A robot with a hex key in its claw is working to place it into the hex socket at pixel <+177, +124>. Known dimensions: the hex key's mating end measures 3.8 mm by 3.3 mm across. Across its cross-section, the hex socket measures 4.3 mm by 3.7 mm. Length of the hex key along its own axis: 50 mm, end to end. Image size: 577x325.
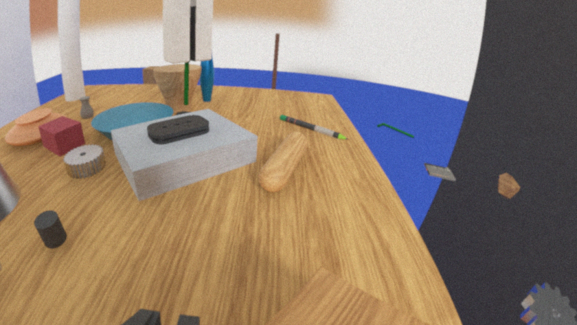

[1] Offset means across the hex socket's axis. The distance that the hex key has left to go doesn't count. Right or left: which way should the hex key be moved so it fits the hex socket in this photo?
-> left
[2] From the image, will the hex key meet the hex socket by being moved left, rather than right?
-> Yes
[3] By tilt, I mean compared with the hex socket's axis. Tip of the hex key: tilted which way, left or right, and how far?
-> 2° to the left
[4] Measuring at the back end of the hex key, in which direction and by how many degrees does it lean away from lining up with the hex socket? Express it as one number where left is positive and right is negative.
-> -2°
